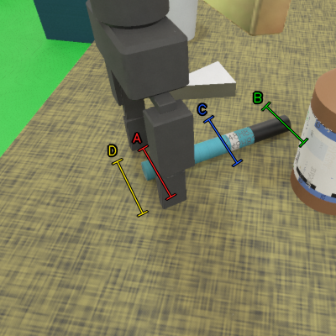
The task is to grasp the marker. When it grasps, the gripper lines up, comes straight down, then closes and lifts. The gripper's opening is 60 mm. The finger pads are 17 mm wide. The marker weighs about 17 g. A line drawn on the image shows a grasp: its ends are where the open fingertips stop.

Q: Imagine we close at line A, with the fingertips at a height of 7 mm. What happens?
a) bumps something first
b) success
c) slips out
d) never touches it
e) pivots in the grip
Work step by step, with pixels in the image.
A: Open fingertips: [143, 148] and [171, 196]
Way in: clear.
The fingers overlap it by 9 mm from their tips.
Width at the pads: 15 mm
Once gripped, the pads press on it head-on.
Weight: about 17 g
Center of mass: [220, 145], 62 mm horizontally from the middle of where it's gripped
The pads can hold that.
Answer: b
